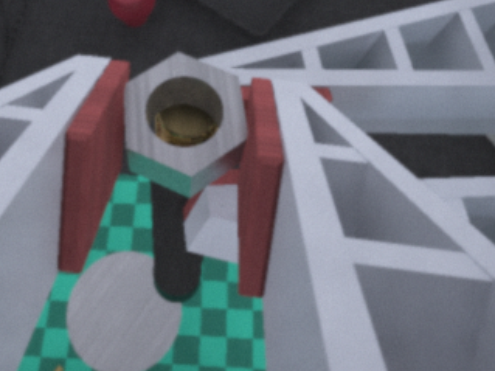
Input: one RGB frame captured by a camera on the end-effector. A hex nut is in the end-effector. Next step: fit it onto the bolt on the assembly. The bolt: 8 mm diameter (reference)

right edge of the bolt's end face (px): (220, 109)
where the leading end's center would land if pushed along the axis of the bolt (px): (183, 138)
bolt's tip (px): (188, 107)
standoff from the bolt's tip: 0.4 mm

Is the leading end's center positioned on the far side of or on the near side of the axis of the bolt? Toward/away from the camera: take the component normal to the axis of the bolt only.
near side

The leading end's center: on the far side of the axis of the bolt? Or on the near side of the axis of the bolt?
near side
